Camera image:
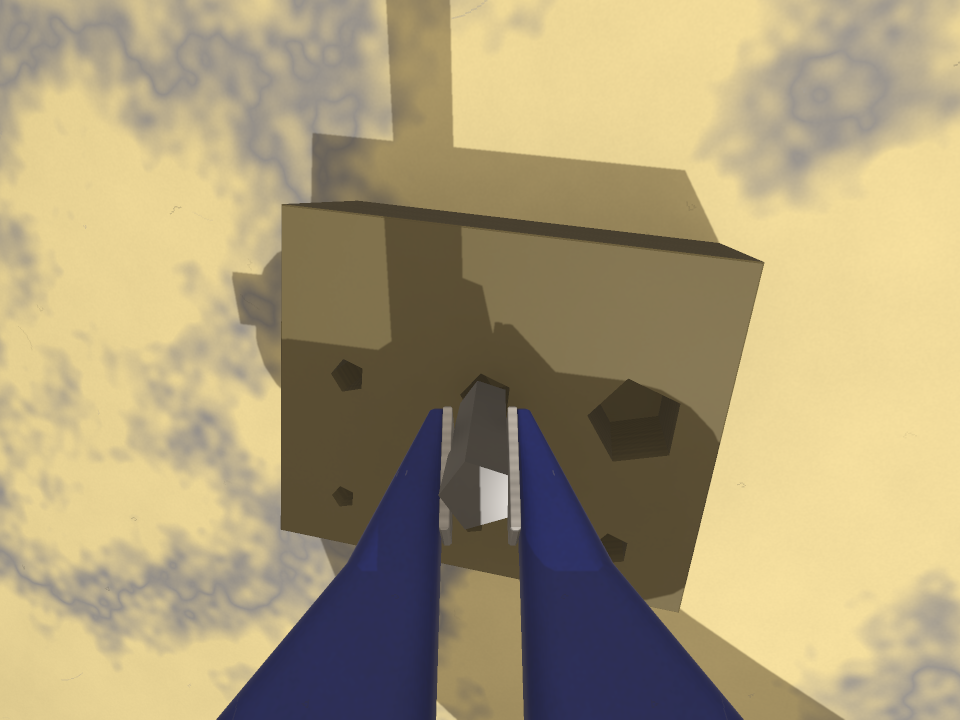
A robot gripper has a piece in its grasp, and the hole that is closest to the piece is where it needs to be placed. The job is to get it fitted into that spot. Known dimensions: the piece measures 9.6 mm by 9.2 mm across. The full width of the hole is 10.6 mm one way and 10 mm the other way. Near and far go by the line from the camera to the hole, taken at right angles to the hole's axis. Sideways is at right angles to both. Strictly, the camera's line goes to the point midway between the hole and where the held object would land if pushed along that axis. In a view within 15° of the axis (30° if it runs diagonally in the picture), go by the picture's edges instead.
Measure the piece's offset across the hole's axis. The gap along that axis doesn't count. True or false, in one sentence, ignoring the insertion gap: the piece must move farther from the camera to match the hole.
False, it must not move farther from the camera.
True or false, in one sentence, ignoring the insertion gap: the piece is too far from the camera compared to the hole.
True, it is too far from the camera.
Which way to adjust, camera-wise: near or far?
Near.
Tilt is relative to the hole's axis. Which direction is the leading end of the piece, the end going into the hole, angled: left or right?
left
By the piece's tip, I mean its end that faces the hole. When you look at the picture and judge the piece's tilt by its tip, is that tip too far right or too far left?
The tip is too far left.
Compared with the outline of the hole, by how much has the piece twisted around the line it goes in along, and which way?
Anticlockwise, 6°.
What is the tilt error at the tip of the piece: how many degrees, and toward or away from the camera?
8° away from the camera
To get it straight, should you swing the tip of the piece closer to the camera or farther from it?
closer
